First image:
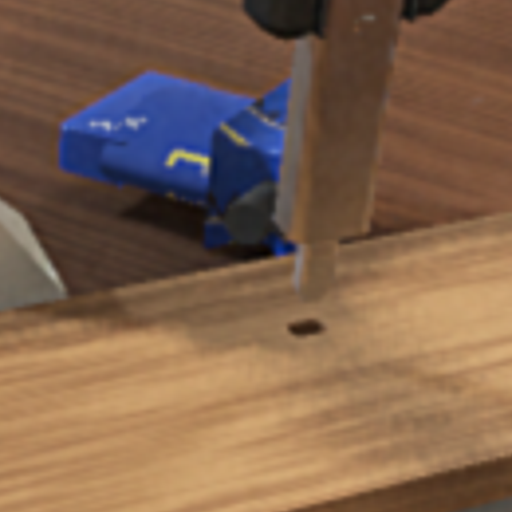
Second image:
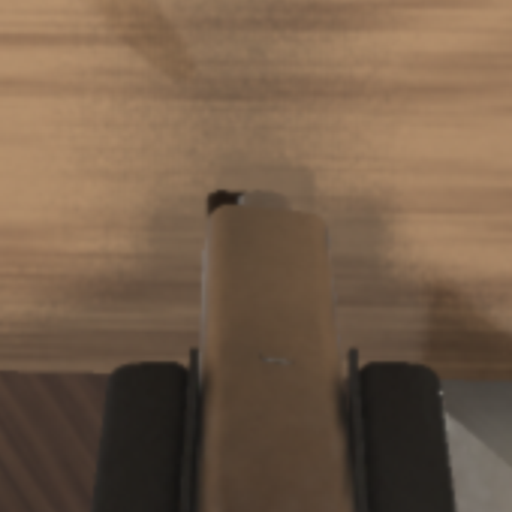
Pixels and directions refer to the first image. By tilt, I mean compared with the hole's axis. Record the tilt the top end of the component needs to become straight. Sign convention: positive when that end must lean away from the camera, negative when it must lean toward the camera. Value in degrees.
8°
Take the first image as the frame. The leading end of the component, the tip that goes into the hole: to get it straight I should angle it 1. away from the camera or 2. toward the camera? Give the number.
2
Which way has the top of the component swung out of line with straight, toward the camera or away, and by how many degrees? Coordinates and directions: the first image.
Toward the camera, 8°
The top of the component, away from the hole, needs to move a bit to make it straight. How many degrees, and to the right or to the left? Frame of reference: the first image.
2° to the left
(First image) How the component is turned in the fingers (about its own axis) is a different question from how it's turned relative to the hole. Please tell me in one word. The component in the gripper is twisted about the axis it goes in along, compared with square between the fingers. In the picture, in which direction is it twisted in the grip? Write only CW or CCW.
CW
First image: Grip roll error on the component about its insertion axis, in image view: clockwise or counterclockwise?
clockwise
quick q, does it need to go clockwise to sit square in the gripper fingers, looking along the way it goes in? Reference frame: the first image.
no
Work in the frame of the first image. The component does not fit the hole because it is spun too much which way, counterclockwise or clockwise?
clockwise
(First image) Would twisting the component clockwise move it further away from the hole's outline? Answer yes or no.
Yes
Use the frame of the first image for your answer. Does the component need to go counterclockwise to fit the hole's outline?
Yes
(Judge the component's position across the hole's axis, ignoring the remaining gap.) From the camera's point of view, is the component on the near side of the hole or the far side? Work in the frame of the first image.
The near side.
